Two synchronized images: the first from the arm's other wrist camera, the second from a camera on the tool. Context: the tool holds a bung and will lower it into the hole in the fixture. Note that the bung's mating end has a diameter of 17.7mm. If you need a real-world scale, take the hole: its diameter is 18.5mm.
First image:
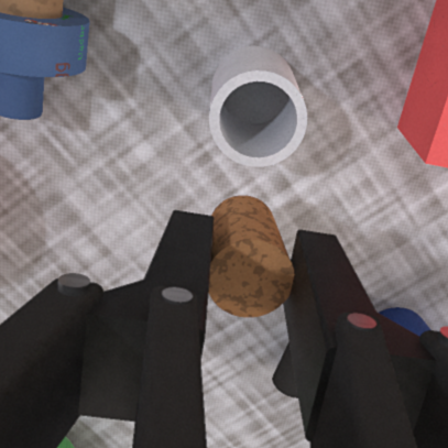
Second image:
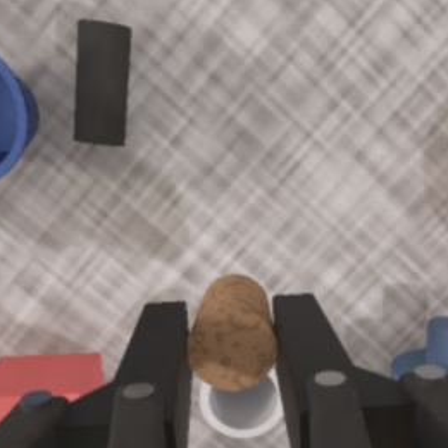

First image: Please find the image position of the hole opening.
(258, 120)
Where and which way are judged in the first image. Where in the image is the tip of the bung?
(242, 225)
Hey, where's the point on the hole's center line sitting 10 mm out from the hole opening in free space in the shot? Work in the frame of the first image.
(260, 133)
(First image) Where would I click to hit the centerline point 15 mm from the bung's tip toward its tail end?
(246, 252)
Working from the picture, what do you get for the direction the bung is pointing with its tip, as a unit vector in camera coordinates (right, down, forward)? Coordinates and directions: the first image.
[-0.10, -0.44, 0.89]
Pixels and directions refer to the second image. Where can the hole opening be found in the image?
(243, 398)
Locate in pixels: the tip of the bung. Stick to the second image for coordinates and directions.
(235, 306)
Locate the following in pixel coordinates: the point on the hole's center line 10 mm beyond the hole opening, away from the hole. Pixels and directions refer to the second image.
(244, 415)
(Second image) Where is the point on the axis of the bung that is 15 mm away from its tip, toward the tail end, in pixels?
(233, 327)
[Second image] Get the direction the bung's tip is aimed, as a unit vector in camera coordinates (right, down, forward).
[0.01, -0.35, 0.94]
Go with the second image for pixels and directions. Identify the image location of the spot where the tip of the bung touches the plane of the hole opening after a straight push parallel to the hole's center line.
(235, 302)
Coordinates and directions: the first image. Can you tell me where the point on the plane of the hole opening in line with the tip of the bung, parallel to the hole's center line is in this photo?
(241, 221)
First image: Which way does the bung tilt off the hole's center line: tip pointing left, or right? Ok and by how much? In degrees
3° left
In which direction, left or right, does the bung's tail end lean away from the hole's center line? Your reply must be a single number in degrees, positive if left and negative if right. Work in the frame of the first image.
-3
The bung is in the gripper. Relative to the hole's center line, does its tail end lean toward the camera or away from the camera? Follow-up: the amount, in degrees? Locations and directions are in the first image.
1° toward
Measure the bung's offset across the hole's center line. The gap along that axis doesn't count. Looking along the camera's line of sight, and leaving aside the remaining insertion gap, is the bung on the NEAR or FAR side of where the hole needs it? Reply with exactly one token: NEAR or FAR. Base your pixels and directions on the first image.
FAR
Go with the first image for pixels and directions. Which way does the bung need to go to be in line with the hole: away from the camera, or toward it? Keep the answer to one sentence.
It needs to go toward the camera.
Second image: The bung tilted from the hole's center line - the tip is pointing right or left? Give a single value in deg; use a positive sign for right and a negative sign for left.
2
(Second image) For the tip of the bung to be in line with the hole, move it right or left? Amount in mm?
1 mm right
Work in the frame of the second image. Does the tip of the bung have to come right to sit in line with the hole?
yes
